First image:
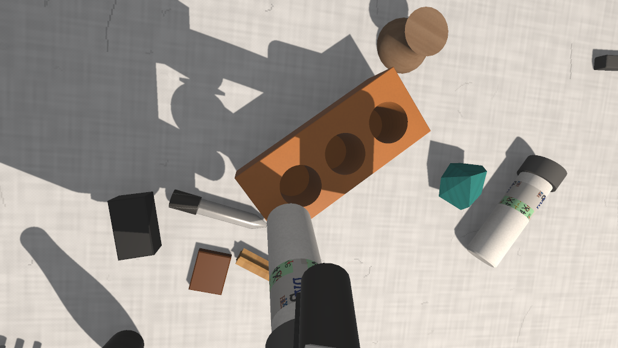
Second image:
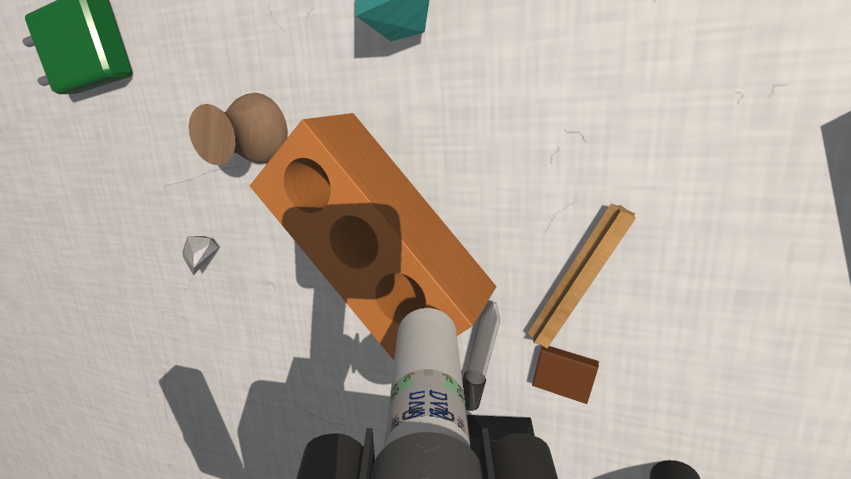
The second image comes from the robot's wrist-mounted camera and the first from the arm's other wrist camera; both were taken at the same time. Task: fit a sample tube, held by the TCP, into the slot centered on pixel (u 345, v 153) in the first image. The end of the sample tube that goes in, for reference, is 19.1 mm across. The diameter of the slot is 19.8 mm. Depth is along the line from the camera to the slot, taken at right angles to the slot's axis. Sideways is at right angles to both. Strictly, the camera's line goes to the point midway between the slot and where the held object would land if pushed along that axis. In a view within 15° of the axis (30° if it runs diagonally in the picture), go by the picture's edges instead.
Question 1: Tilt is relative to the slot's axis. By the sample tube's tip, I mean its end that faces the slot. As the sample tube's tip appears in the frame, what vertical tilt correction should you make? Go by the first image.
Tip tilted down
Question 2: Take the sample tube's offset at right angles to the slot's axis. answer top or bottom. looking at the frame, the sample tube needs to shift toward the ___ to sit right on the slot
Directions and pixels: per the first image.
top
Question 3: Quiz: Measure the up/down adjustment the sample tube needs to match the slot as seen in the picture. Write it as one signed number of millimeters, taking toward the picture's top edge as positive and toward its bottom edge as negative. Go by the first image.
+28.2 mm
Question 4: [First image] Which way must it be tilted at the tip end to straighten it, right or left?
left
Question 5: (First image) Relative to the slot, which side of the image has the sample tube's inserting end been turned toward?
Right
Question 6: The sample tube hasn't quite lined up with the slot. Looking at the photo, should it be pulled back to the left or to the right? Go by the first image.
It should be pulled back to the right.
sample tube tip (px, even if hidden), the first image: (288, 220)
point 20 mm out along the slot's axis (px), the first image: (359, 156)
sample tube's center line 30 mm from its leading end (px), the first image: (295, 270)
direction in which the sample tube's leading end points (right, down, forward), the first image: [-0.14, -0.47, 0.87]
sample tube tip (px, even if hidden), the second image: (427, 333)
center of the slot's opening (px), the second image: (353, 242)
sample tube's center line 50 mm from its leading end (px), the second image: (427, 445)
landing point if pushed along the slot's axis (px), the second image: (438, 318)
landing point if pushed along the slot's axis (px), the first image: (286, 215)
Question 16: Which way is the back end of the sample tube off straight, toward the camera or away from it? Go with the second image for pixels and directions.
Toward the camera, by 16°.
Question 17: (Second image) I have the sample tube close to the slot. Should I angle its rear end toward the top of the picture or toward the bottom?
Top
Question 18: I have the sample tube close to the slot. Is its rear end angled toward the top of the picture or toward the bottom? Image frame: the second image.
Bottom
